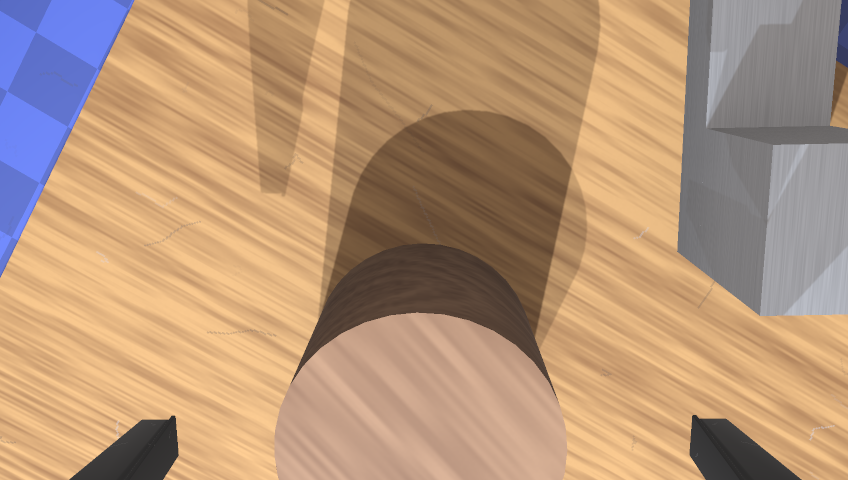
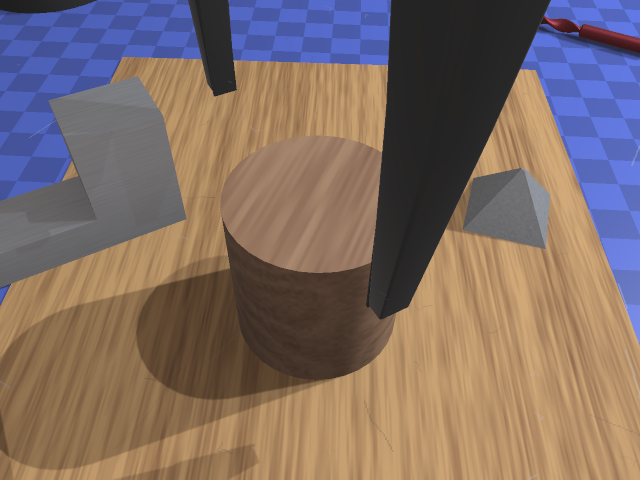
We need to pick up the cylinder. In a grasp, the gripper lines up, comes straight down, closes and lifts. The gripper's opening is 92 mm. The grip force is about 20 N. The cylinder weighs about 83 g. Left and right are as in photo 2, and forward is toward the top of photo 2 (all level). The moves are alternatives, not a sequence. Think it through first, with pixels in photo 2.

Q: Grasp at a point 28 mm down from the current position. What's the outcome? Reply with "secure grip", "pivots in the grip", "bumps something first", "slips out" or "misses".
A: Open fingertips: (234, 160) and (370, 361)
Their height above the table: 36 mm
Way in: clear.
The fingers overlap it by 20 mm from their tips.
Width at the pads: 54 mm
Once gripped, the pads press on it about 5° from head-on.
Weight: about 83 g
Center of mass: (317, 259), 8 mm horizontally from the middle of where it's gripped
The pads can hold that.
Answer: secure grip

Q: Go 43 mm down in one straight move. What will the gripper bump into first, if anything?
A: Path of the gripper's tip: (290, 179) to (293, 275)
Height above the table: 64 mm to 21 mm
Nothing is in the way.
Answer: Nothing

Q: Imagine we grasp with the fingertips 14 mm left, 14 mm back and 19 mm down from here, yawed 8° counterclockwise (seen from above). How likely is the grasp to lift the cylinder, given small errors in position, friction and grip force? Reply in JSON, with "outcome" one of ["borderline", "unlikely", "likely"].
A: Open fingertips: (167, 172) and (341, 378)
Their height above the table: 45 mm
Way in: clear.
The fingers overlap it by 11 mm from their tips.
They meet a corner or a slope.
That's too steep for friction to hold.
Answer: {"outcome": "unlikely"}

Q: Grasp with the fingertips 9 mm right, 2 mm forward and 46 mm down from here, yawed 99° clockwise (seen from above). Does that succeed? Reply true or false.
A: Open fingertips: (185, 313) and (443, 243)
Their height above the table: 18 mm
Way in: clear.
The fingers overlap it by 38 mm from their tips.
Width at the pads: 55 mm
Once gripped, the pads press on it head-on.
Weight: about 83 g
Center of mass: (317, 259), 2 mm horizontally from the middle of where it's gripped
The pads can hold that.
Answer: true

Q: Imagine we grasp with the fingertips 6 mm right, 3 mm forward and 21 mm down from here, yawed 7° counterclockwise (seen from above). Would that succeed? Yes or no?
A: Open fingertips: (235, 145) and (410, 329)
Their height above the table: 43 mm
Way in: clear.
The fingers overlap it by 13 mm from their tips.
Width at the pads: 55 mm
Once gripped, the pads press on it head-on.
Weight: about 83 g
Center of mass: (317, 259), 1 mm horizontally from the middle of where it's gripped
The pads can hold that.
Answer: Yes
